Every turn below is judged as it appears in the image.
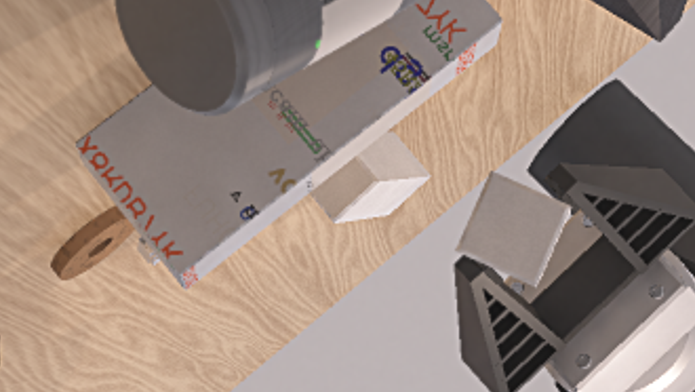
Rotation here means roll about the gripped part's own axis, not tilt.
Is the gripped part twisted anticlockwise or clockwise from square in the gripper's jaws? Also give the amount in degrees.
anticlockwise, 23°

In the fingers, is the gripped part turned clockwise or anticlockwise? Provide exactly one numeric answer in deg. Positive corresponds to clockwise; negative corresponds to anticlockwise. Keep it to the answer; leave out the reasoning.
-23

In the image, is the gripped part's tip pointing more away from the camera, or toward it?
toward
